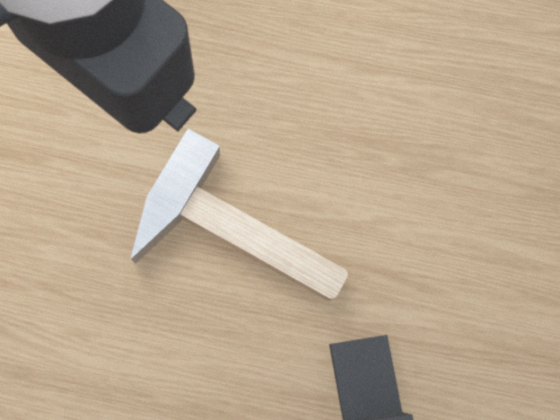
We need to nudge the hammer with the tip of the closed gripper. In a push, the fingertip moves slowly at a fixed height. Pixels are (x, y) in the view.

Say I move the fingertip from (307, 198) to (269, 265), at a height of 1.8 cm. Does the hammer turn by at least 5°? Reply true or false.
true
